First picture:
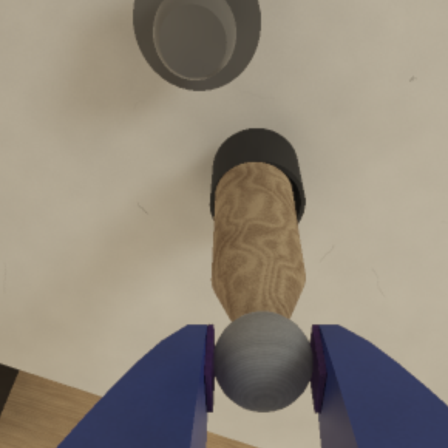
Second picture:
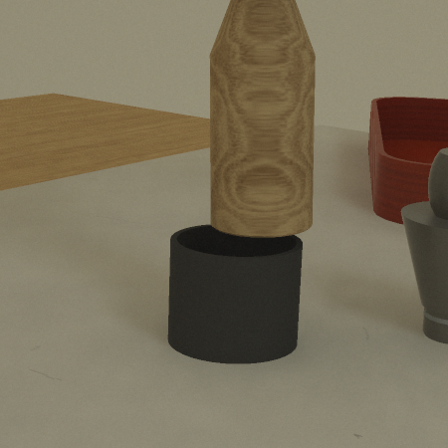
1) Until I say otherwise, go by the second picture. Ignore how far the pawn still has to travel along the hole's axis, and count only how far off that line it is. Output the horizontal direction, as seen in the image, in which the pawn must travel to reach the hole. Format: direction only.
left
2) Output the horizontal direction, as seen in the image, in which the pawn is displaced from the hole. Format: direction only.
right
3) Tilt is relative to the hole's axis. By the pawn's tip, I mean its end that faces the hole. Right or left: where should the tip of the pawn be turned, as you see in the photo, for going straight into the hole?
left
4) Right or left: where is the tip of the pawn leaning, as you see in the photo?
right
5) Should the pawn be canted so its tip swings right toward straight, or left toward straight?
Left
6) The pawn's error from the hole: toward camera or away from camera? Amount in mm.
Away from camera, 0.9 mm.
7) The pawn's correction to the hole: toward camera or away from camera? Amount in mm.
Toward camera, 0.9 mm.
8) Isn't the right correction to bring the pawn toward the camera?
Yes
